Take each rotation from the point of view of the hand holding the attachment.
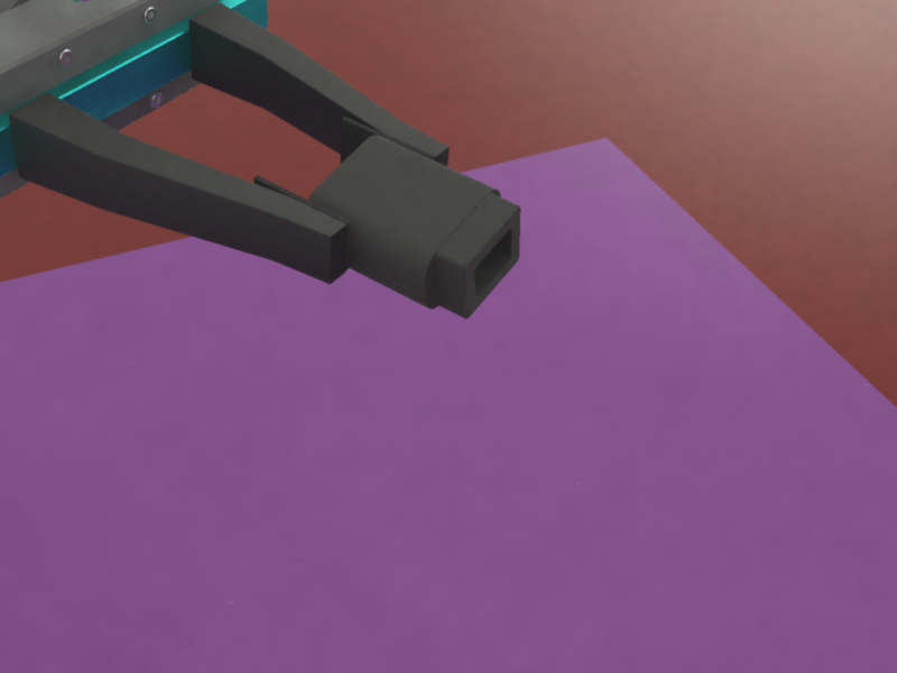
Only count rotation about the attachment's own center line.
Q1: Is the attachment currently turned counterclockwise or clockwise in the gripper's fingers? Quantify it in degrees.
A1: 10.9 deg clockwise

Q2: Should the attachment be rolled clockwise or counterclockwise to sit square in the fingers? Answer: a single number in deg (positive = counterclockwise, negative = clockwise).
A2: +10.9
